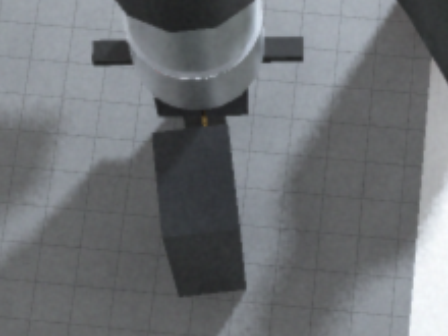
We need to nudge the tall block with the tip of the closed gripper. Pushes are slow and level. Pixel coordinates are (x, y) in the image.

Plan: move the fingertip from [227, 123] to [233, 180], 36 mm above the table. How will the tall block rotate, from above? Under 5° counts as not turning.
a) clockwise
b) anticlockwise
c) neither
a
